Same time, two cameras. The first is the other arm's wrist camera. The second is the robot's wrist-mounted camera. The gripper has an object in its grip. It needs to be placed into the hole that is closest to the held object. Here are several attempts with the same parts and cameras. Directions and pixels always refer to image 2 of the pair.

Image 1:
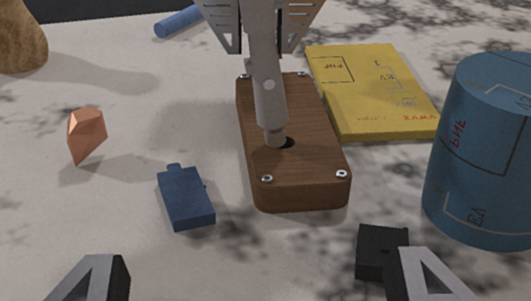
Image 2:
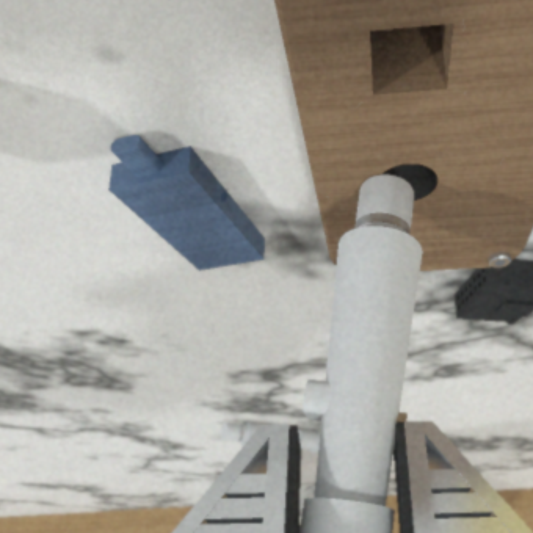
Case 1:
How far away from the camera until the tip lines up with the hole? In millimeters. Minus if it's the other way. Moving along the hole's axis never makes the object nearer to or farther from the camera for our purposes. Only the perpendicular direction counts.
-0.6
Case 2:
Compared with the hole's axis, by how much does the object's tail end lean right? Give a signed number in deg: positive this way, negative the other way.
-8
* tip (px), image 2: (387, 191)
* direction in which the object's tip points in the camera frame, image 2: [0.12, -0.94, 0.31]

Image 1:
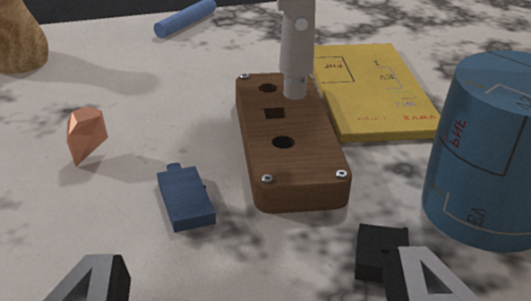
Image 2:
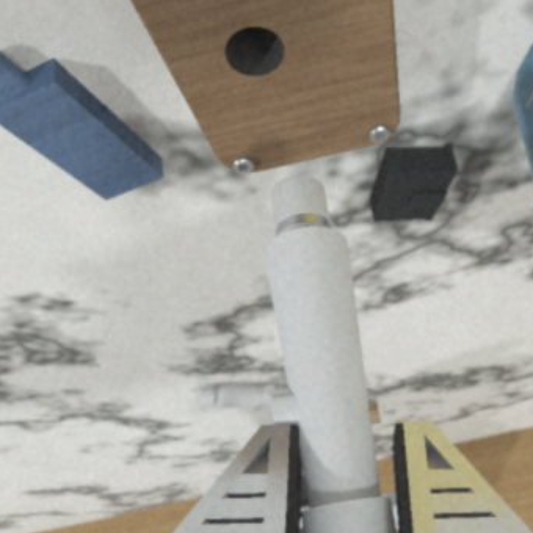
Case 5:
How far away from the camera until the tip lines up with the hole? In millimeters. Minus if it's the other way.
-4.8
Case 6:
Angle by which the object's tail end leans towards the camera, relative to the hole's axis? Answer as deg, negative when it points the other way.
0
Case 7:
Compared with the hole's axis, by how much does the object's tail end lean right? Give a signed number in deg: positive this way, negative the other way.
0
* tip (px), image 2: (297, 191)
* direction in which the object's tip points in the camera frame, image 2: [-0.16, -0.94, 0.30]

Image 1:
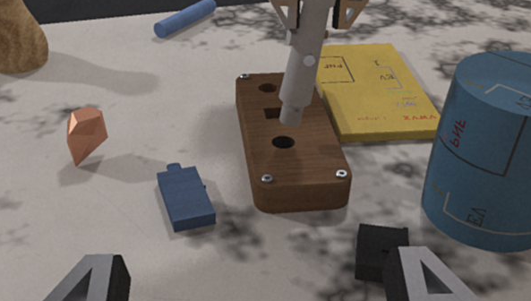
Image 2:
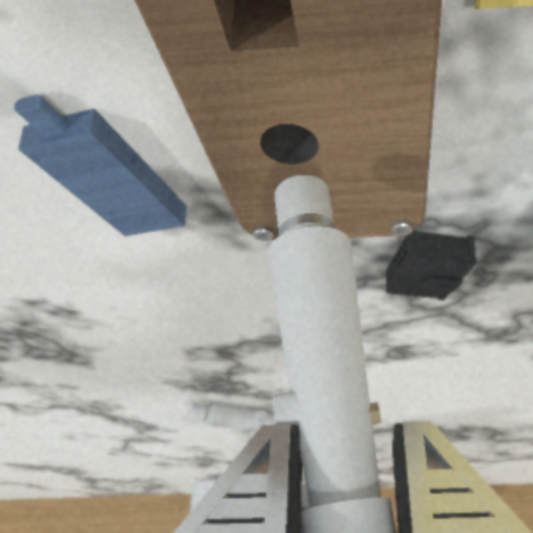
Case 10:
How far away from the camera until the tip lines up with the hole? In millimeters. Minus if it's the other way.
1.1
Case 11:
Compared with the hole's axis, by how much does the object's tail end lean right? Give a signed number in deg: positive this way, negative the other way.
8
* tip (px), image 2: (301, 191)
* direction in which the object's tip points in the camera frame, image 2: [-0.14, -0.94, 0.30]

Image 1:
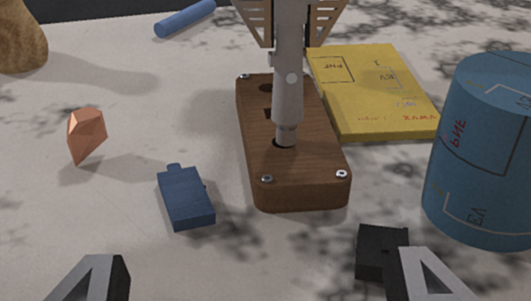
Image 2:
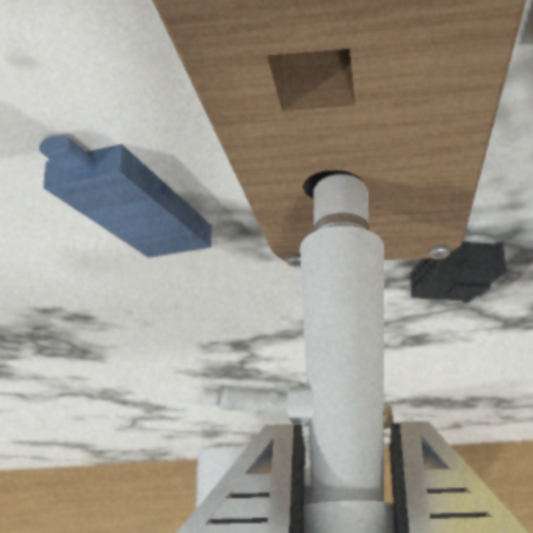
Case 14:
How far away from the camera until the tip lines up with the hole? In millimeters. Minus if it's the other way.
-0.4
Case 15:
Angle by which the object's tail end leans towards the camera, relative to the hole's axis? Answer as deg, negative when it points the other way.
5
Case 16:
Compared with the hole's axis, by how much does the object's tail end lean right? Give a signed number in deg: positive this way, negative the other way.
0
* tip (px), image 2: (340, 191)
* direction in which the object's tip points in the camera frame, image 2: [-0.02, -0.95, 0.32]

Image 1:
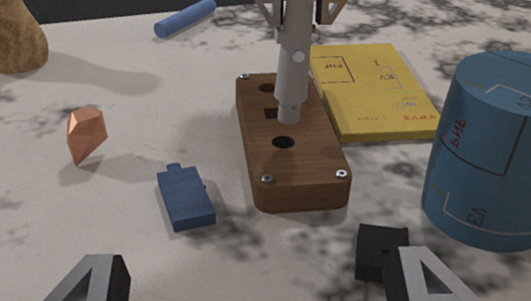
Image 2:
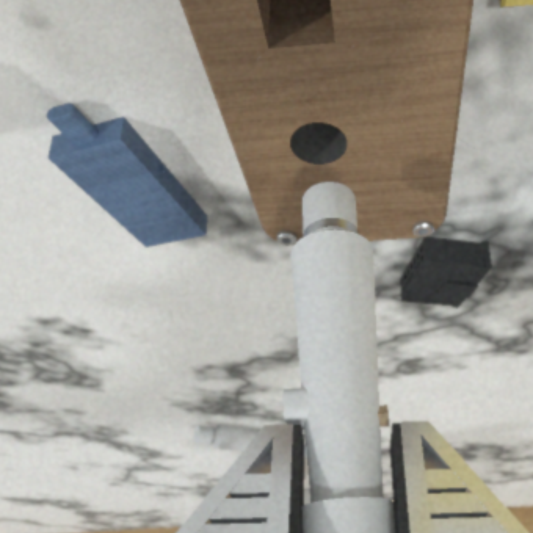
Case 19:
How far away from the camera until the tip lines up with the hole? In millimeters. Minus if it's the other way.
-0.3
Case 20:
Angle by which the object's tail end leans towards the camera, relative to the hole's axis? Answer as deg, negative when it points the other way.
0
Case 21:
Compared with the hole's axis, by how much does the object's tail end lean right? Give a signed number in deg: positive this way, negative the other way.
2
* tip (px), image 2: (328, 198)
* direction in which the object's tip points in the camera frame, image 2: [-0.06, -0.93, 0.36]
